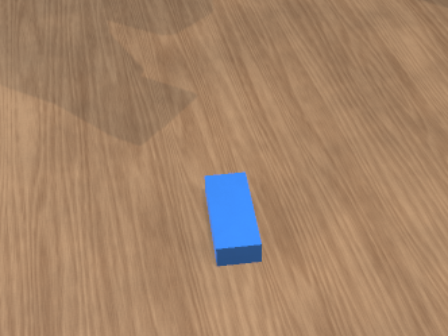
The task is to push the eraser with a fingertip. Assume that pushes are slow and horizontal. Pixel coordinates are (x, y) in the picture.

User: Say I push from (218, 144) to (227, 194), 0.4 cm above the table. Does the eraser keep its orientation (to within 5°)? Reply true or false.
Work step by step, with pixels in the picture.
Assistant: In the picture, it goes mostly down.
The center of mass is at (231, 217).
The push's line passes through the center of mass.
Pushing down, through the center of mass, slides it with almost no turn.
Answer: true
